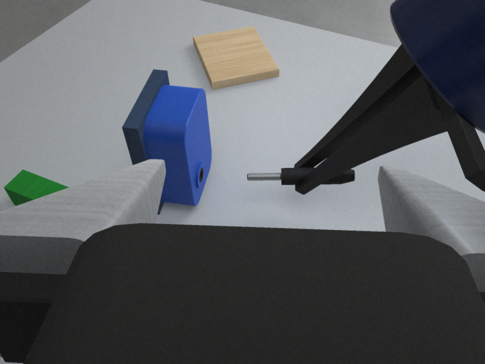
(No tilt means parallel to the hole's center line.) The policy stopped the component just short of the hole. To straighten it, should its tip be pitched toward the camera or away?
Its tip should be pitched away from the camera.
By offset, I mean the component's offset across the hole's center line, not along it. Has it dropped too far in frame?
No
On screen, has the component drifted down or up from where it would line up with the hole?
Up
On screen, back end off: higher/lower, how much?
Higher, 8°
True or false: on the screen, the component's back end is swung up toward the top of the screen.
True
